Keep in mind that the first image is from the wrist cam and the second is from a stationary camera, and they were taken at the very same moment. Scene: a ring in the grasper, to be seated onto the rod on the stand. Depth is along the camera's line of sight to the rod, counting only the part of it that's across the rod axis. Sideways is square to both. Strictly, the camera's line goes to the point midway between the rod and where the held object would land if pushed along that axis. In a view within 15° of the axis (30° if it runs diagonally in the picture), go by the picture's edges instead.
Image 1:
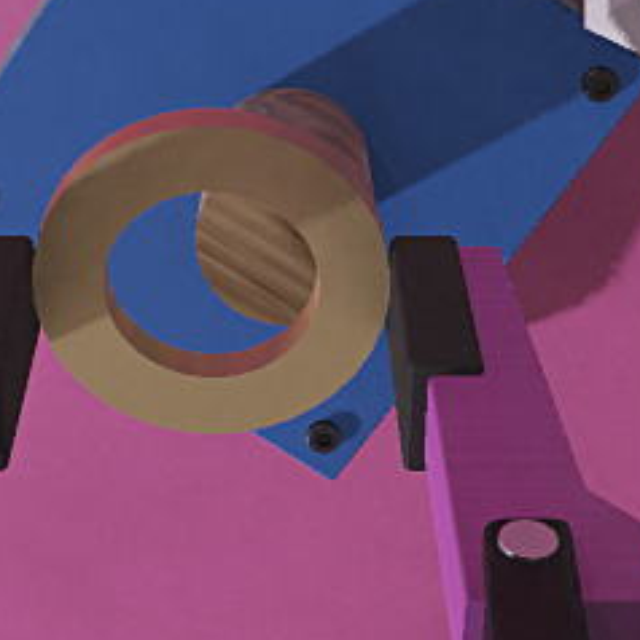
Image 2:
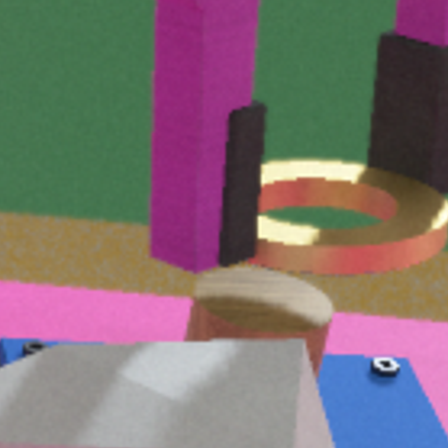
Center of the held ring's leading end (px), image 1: (212, 265)
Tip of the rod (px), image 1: (287, 240)
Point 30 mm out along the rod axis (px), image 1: (288, 349)
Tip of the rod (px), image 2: (263, 300)
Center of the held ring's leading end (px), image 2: (319, 231)
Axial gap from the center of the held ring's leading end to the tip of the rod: 10.7 mm
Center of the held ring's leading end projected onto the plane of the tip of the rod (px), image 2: (305, 291)
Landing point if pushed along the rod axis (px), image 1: (216, 231)
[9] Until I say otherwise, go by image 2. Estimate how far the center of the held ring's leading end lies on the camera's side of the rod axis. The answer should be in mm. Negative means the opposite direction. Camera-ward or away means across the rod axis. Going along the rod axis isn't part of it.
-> -5.8
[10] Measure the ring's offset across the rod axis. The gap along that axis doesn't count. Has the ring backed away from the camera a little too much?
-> Yes
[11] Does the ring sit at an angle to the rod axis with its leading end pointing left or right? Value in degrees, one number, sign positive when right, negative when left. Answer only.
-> 7
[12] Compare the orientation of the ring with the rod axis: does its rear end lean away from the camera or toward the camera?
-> Away
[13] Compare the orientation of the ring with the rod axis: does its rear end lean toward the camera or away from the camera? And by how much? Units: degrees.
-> Away, 5 degrees
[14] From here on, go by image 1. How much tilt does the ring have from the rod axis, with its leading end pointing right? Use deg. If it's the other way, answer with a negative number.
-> -1
